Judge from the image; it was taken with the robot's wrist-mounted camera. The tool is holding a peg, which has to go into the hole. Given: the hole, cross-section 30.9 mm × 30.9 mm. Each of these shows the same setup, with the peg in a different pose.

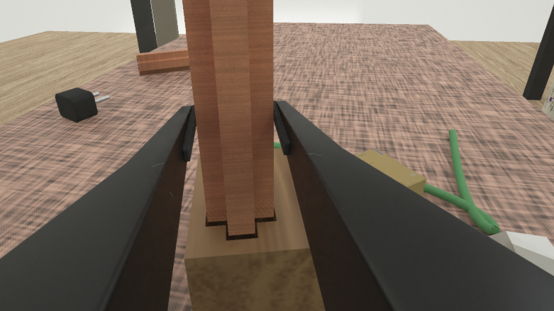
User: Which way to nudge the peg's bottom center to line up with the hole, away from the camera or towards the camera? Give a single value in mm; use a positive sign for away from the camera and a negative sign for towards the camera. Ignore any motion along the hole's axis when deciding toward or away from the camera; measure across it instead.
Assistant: 0.0
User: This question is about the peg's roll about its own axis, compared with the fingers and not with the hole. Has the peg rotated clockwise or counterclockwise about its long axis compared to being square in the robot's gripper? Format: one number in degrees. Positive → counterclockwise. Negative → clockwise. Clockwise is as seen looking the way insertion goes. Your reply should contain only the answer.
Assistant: 0
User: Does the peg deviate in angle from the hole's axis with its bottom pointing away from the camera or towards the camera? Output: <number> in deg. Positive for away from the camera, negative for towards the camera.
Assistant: 0
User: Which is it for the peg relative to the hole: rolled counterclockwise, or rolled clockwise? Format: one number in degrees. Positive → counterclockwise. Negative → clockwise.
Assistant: 0

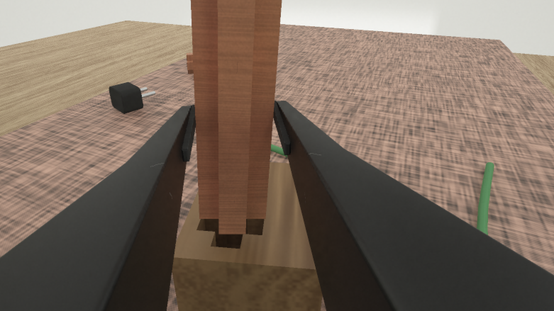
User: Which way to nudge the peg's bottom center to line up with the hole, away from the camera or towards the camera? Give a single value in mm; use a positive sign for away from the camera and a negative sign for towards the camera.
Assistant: 6.1
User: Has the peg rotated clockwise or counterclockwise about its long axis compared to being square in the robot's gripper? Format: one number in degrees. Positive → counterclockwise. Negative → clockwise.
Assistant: -2
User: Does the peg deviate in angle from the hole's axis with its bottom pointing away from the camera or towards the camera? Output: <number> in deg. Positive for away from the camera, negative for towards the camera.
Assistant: 1
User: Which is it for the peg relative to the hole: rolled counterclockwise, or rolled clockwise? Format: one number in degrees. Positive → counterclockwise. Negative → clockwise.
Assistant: 9

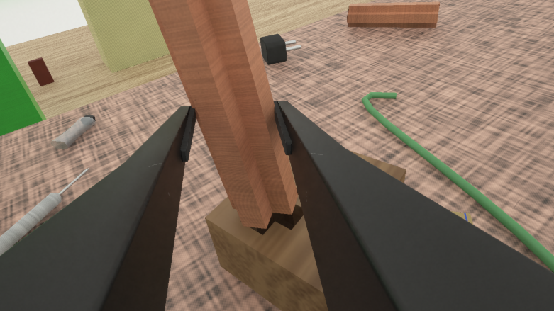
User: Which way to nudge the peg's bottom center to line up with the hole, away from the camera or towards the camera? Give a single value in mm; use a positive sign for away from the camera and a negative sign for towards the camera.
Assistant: 2.8
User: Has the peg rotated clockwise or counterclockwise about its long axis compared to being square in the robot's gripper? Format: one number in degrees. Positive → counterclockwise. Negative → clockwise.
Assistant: -25
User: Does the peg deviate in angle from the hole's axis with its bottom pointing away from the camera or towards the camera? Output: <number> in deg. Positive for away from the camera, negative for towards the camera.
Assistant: -3
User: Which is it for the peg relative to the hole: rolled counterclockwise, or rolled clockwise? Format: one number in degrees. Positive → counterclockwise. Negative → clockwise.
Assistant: 19

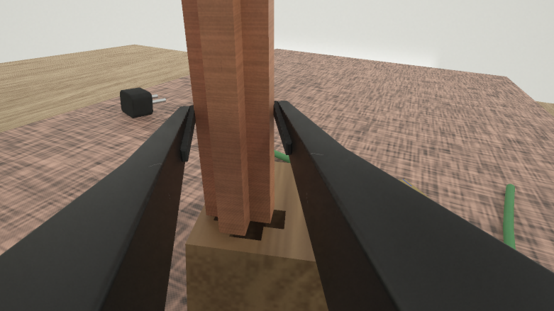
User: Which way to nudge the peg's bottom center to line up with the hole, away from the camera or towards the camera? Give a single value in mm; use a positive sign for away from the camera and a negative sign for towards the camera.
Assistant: 0.2
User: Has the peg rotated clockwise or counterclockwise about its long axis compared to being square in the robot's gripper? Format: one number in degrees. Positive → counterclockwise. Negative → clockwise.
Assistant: -17
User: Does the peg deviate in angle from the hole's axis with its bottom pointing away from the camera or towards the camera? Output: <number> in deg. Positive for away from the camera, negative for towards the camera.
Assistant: 5
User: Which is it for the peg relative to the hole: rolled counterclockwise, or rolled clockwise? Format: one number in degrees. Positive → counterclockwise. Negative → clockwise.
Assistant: -4

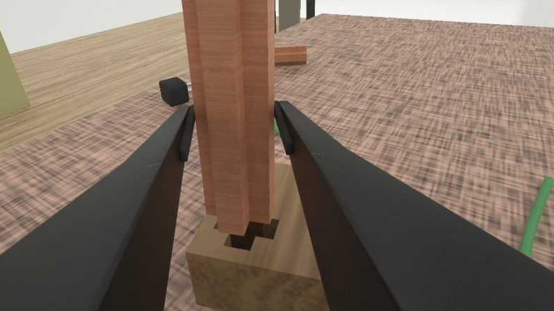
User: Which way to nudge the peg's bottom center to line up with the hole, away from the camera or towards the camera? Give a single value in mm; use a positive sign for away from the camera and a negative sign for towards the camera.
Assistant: 11.0
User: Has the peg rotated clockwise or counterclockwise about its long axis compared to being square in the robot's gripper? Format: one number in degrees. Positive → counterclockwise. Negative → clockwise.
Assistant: -19
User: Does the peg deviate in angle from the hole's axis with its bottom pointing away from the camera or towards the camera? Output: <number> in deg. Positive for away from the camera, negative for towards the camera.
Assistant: -2
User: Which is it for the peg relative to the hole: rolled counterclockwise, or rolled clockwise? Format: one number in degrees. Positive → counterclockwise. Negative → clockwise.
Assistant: 2

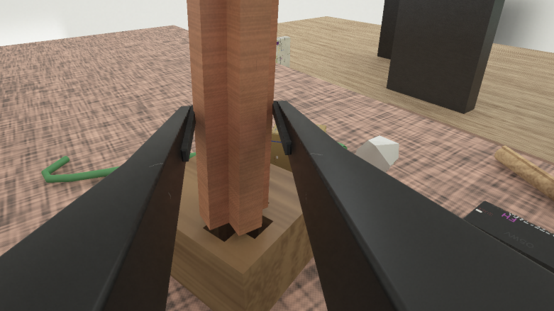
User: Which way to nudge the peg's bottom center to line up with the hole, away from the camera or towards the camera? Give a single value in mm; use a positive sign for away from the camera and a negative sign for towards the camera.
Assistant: 1.5
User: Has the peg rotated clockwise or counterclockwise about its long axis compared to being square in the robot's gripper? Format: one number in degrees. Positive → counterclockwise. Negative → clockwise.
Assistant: 27
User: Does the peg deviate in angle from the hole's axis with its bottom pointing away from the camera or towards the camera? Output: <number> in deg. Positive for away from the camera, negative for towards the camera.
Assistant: 0
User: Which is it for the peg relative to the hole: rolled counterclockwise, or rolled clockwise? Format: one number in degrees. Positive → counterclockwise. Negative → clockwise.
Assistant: -20

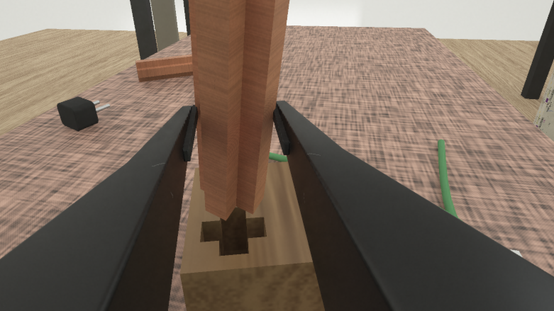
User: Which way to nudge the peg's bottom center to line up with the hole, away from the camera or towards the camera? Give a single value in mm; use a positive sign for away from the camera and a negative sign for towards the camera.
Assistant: -7.2
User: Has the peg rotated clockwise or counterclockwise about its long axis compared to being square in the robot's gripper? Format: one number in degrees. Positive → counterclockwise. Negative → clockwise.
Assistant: -32
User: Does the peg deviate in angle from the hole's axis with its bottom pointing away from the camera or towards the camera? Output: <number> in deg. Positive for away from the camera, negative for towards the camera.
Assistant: 14
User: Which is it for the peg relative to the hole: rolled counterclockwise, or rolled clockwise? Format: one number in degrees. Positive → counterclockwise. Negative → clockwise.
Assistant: -32

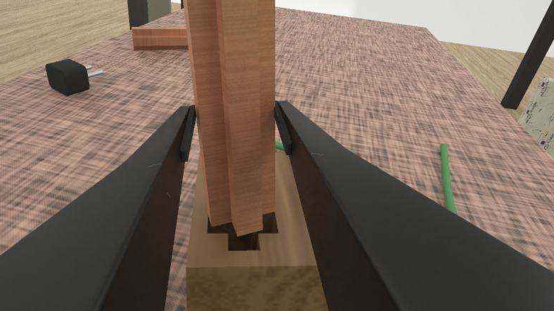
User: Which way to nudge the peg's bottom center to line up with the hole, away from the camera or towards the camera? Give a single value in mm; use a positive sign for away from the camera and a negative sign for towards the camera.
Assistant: -2.0
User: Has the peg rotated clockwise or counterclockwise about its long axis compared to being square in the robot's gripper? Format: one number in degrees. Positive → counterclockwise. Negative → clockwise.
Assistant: 13
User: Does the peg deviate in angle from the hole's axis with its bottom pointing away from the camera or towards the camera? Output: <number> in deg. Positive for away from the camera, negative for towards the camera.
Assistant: -3
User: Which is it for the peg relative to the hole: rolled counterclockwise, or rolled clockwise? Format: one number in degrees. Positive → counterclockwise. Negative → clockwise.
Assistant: 13
